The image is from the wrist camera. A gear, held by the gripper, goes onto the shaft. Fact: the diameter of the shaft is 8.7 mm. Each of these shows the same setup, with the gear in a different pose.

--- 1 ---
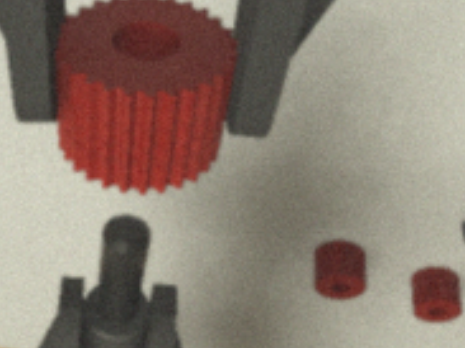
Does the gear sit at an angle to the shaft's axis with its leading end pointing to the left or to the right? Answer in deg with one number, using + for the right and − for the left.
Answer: 3
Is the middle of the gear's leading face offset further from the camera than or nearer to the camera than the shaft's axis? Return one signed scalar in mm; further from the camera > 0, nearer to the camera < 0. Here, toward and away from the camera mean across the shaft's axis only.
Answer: 1.5
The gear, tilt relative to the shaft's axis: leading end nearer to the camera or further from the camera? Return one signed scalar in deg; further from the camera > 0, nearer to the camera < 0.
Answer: -5
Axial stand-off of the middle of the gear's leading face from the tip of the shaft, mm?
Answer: 23.6 mm

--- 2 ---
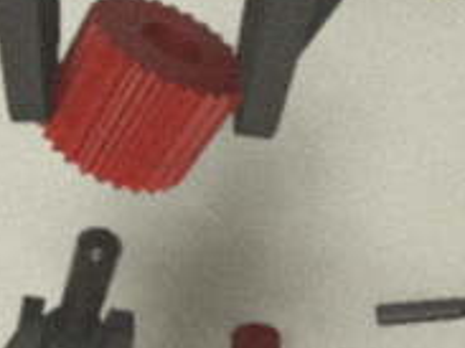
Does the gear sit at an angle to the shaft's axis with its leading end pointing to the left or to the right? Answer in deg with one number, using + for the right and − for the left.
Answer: -12
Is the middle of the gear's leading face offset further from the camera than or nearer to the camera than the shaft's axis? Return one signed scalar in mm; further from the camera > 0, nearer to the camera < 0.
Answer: -7.4
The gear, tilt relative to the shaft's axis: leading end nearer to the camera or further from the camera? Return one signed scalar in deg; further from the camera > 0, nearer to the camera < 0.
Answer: -6
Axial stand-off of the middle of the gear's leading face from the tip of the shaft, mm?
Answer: 30.5 mm

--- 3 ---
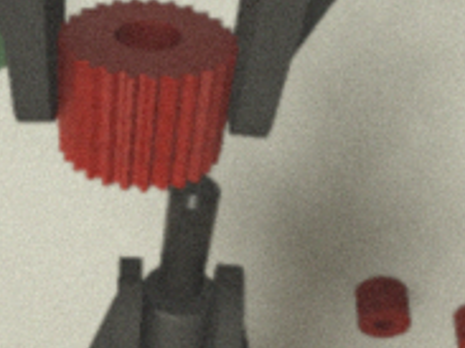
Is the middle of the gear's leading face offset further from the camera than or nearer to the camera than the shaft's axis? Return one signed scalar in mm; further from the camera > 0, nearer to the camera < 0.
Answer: -3.6
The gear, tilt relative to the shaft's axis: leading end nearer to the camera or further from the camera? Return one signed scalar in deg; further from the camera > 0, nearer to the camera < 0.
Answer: -7
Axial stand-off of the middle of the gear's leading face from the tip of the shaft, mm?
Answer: 11.5 mm

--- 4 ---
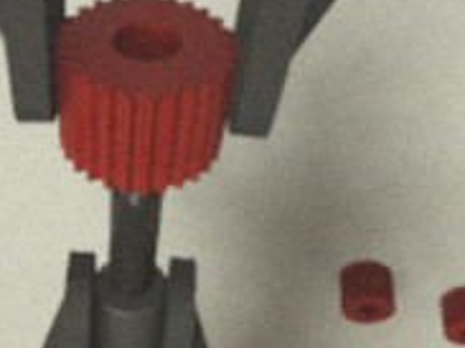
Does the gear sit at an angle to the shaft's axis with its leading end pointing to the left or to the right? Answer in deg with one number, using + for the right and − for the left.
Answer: 0
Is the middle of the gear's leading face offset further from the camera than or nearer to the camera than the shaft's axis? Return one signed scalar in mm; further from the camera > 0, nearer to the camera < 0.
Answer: 0.1
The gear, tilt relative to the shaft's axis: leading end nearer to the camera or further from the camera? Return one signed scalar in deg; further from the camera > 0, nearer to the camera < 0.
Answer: 0
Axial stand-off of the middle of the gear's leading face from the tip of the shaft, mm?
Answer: 9.6 mm

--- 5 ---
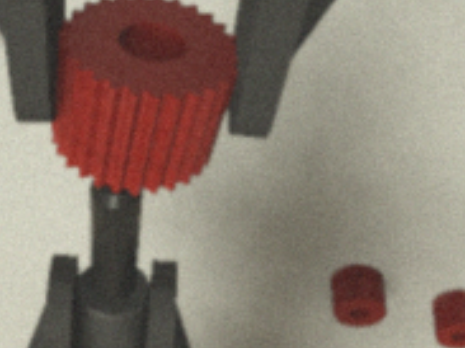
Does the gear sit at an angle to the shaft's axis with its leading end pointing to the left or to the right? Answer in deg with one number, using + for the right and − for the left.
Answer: -6
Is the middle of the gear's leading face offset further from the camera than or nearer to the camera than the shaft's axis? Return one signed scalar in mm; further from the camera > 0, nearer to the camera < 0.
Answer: -0.1
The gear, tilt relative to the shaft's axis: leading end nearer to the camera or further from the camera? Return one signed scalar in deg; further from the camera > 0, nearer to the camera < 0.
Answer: 0
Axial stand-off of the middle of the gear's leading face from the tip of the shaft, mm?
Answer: 10.8 mm

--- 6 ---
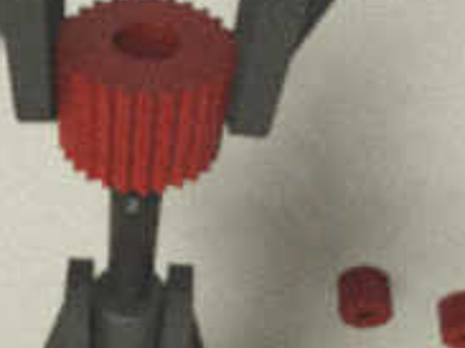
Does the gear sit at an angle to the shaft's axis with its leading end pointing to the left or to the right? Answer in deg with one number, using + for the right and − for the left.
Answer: 0
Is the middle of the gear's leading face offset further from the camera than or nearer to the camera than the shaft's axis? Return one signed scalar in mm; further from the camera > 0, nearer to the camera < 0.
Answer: -0.1
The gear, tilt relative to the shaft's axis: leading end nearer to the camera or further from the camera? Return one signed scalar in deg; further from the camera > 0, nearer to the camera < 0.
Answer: 0
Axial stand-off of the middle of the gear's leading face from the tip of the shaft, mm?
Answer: 11.7 mm

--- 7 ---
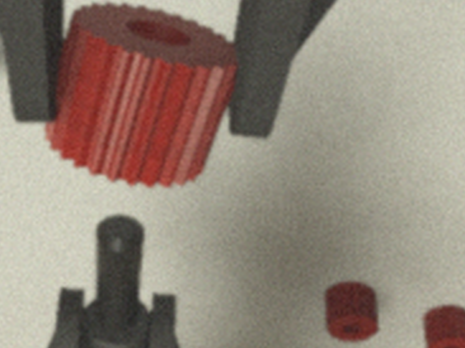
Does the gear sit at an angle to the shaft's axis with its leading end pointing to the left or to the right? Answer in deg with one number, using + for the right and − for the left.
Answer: -12
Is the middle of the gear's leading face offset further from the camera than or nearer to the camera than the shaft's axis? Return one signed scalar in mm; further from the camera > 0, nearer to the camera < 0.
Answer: -4.1
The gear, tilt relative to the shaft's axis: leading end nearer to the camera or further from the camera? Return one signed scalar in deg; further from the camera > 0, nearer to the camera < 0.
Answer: -18
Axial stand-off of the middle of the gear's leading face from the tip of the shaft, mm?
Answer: 24.3 mm

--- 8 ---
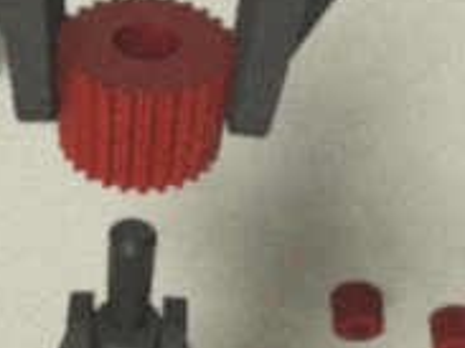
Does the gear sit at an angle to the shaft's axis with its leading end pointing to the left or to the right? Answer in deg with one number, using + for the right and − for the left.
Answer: 0
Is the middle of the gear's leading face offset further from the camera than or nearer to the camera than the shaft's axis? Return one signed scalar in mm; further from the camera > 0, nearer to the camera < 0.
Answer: 0.0
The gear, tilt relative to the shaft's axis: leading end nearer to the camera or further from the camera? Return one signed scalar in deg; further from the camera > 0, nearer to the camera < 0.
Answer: 0
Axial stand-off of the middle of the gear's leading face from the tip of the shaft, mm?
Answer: 22.9 mm
